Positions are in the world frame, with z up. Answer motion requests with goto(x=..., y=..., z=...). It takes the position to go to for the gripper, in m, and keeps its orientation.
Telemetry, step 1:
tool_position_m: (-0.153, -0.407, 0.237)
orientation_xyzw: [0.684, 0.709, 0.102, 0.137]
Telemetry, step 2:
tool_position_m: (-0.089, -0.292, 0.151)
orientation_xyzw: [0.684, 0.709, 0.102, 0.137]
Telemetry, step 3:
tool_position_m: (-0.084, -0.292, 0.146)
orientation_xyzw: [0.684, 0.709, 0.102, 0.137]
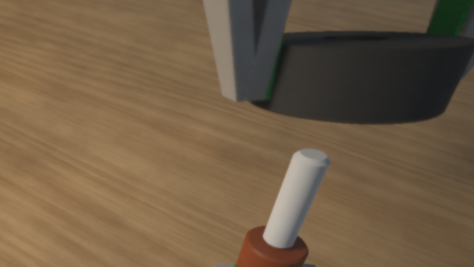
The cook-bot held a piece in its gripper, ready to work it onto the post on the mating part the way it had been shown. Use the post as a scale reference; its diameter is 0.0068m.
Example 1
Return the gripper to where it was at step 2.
goto(x=-0.089, y=-0.292, z=0.151)
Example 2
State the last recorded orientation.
[0.684, 0.709, 0.102, 0.137]
